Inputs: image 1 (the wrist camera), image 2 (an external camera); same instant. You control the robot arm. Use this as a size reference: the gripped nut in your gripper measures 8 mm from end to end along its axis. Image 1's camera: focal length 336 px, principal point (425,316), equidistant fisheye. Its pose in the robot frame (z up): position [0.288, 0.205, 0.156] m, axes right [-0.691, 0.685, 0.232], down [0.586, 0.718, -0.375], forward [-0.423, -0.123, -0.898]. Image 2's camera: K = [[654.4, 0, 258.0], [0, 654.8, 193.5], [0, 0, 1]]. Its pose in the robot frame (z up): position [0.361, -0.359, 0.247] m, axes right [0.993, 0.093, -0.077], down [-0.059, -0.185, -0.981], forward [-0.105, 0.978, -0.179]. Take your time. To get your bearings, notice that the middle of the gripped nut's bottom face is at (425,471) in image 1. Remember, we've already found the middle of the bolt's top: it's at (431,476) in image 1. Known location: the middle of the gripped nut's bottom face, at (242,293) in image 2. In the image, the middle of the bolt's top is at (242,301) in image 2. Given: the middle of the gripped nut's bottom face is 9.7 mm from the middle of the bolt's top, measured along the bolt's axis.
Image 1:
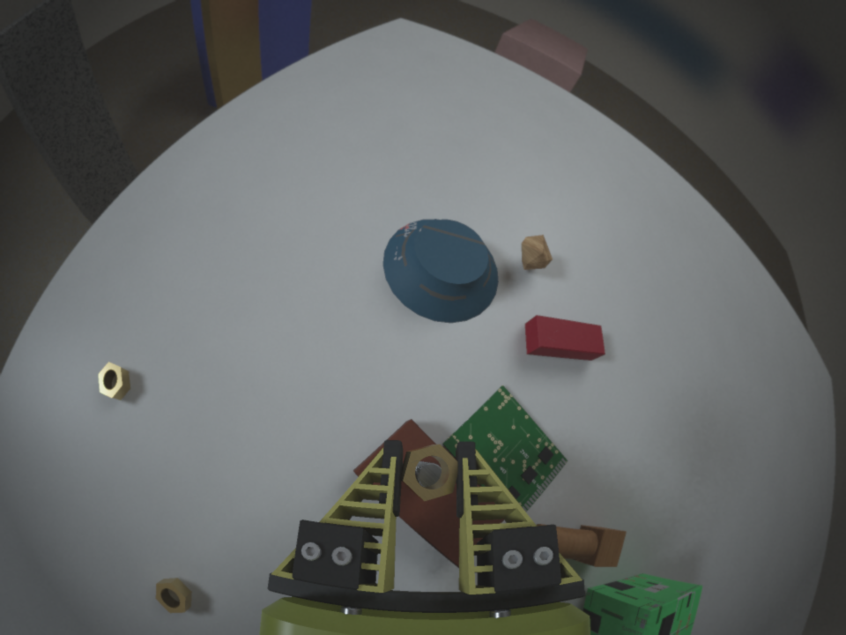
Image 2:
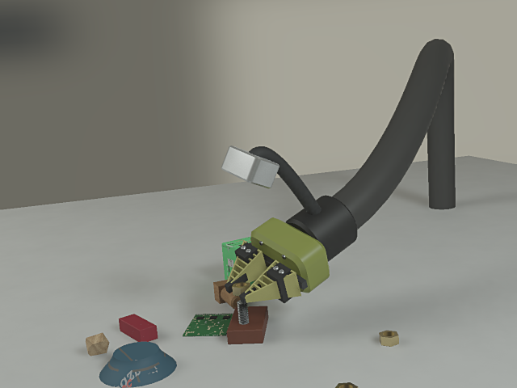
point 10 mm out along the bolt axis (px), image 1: (438,478)
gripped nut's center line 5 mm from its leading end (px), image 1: (429,471)
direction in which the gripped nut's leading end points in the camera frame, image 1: [-0.23, 0.37, 0.90]
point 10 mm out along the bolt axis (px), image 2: (241,291)
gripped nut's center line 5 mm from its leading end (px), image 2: (241,288)
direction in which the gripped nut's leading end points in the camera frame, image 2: [0.08, 0.98, 0.18]
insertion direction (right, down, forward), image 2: [0.08, 0.98, 0.18]
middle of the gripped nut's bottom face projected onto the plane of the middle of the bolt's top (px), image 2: (242,303)
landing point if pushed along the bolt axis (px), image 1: (419,469)
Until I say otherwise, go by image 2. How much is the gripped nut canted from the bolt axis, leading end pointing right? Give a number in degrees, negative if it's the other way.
0.0
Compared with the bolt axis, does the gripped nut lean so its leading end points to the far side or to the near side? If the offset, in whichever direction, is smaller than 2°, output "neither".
neither
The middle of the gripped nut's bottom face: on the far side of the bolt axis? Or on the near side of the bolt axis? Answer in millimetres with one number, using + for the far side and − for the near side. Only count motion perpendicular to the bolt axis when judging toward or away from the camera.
-5.0
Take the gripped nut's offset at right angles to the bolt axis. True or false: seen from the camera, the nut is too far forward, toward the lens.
True
